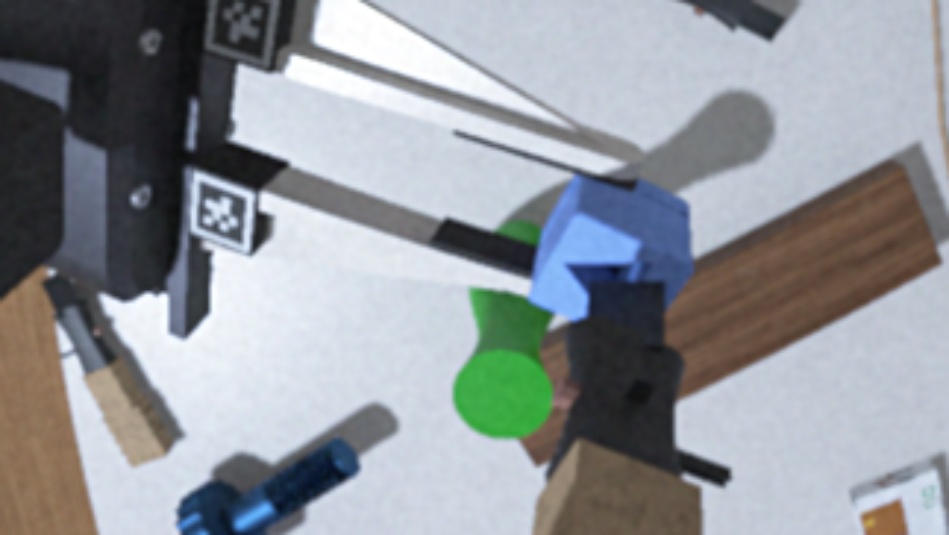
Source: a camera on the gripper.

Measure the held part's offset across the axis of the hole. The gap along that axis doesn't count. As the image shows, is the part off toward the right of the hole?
Yes
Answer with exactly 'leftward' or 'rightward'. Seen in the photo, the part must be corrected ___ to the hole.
leftward
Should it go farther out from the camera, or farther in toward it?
Farther in toward the camera, 1.0 mm.
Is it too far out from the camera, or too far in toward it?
Too far out from the camera, 1.0 mm.
